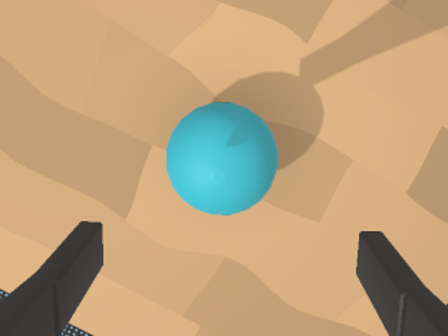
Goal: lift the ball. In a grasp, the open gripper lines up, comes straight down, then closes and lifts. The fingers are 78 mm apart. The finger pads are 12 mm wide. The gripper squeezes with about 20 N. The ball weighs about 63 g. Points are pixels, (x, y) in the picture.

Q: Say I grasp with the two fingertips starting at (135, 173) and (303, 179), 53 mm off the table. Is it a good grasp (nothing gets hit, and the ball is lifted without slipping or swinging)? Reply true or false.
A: false
